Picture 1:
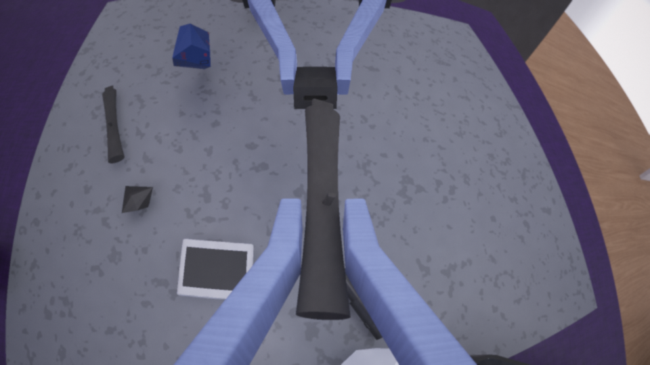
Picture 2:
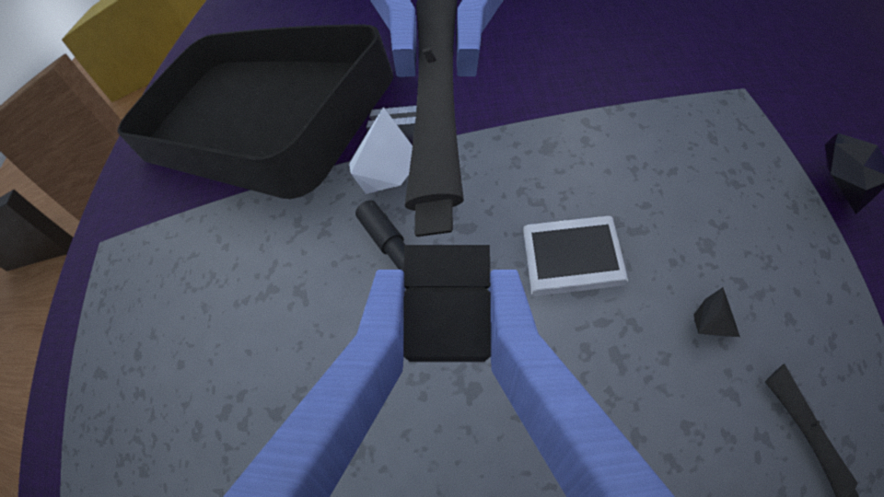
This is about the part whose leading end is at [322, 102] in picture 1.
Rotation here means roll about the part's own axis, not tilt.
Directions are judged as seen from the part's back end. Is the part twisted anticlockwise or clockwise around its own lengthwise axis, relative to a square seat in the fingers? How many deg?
Clockwise, 19°

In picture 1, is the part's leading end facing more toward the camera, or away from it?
Away
